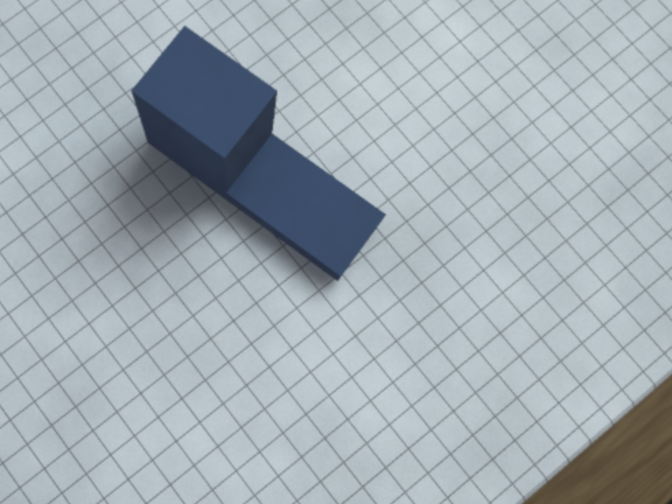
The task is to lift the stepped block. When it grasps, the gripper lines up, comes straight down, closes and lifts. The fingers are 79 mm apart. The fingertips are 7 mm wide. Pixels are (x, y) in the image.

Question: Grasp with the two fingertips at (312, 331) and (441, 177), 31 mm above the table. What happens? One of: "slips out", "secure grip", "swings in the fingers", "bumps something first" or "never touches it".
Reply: never touches it
